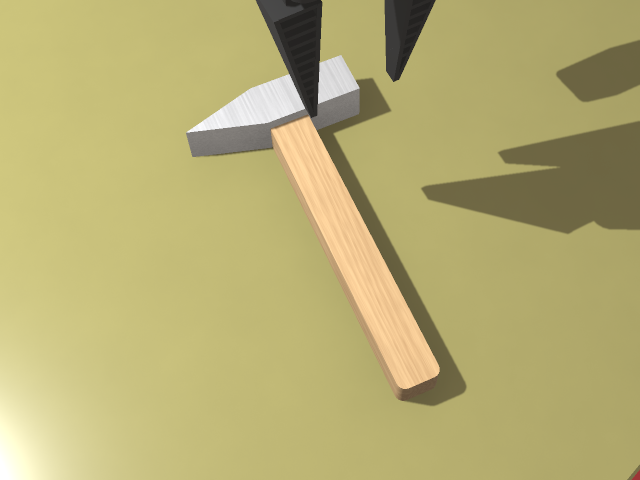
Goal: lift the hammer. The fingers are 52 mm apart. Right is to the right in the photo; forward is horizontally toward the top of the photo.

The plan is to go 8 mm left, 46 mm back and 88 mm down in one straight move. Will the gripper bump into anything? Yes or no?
No
